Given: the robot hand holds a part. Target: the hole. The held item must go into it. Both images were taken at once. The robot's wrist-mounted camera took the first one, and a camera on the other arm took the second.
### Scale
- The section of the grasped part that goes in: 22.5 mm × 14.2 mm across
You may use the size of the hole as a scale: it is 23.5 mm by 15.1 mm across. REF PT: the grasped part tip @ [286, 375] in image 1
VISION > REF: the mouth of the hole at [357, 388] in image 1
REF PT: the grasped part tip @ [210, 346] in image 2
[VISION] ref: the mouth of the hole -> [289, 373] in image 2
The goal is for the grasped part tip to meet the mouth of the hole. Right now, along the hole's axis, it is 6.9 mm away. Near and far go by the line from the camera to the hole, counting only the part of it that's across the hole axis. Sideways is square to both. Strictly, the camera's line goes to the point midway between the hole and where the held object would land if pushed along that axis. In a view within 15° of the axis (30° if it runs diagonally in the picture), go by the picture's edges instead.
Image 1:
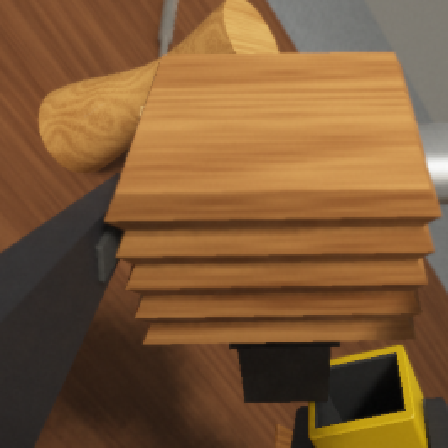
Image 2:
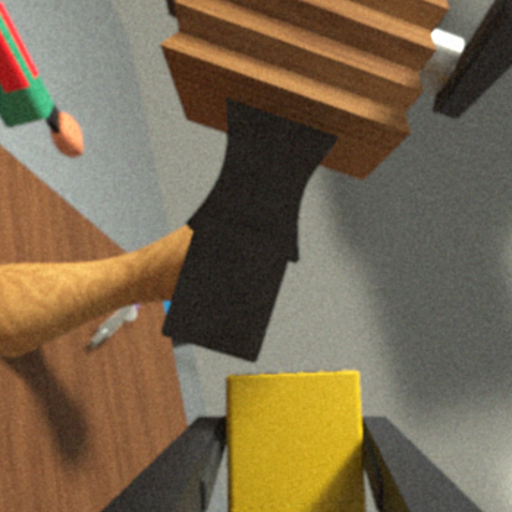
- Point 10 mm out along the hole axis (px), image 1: [346, 366]
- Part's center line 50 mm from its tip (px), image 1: [282, 267]
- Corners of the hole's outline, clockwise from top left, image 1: [316, 371], [394, 354], [403, 408], [317, 425]
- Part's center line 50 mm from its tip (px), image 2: [273, 149]
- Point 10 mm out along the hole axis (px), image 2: [287, 330]
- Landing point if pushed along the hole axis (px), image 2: [211, 375]
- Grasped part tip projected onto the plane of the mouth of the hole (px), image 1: [295, 390]
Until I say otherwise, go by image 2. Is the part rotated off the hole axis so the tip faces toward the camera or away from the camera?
Away
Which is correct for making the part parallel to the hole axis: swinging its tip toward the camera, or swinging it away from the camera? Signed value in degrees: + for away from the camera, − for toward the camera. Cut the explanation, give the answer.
-8
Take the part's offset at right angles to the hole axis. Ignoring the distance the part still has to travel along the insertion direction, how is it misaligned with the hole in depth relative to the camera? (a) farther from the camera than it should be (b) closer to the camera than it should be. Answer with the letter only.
a
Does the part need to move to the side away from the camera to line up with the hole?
No
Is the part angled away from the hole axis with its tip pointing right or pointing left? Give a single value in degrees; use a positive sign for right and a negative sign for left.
-19
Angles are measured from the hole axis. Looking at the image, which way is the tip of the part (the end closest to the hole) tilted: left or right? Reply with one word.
left
